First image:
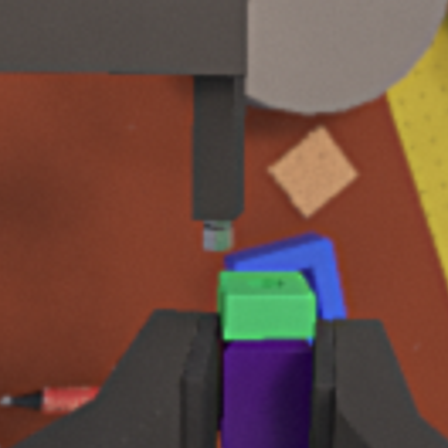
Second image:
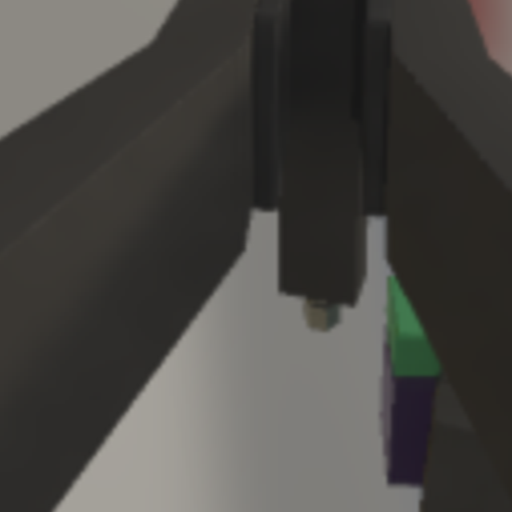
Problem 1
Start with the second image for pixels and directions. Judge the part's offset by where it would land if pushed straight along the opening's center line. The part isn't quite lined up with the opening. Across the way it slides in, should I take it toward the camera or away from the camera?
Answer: away

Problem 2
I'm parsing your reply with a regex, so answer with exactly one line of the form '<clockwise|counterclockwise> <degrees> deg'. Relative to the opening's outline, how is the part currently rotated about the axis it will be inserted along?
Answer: clockwise 16 deg

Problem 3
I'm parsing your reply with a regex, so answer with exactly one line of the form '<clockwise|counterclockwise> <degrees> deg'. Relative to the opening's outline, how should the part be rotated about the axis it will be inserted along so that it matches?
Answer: counterclockwise 16 deg

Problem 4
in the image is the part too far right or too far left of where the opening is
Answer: too far left

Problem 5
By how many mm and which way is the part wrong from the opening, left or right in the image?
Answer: 14.7 mm left
